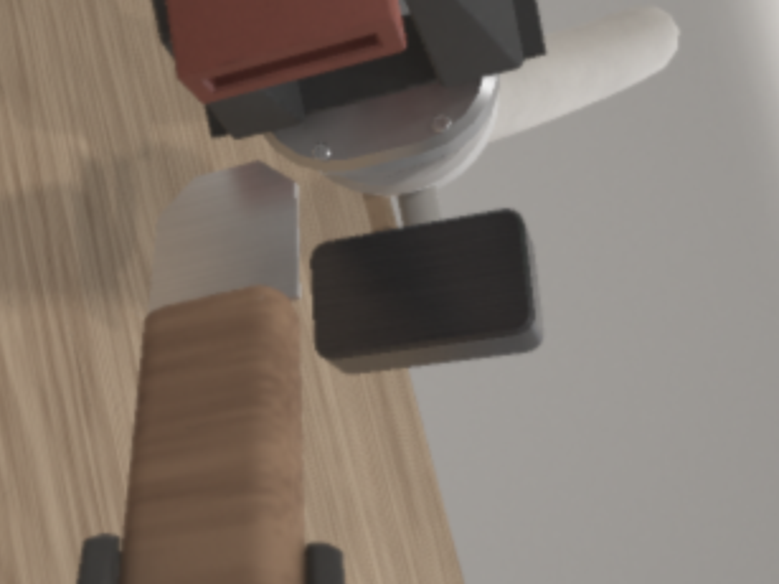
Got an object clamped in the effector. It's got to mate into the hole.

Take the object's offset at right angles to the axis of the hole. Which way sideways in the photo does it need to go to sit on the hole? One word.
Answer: right
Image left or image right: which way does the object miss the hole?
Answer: Image left
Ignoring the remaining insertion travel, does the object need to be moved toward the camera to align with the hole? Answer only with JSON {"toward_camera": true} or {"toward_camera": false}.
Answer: {"toward_camera": true}
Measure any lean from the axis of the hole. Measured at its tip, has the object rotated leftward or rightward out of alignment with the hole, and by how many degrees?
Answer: Rightward, 5.9°
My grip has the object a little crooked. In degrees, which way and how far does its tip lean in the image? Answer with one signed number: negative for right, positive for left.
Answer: -5.9°
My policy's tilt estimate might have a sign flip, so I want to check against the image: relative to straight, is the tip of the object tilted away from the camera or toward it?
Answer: The tip is tilted away from the camera.
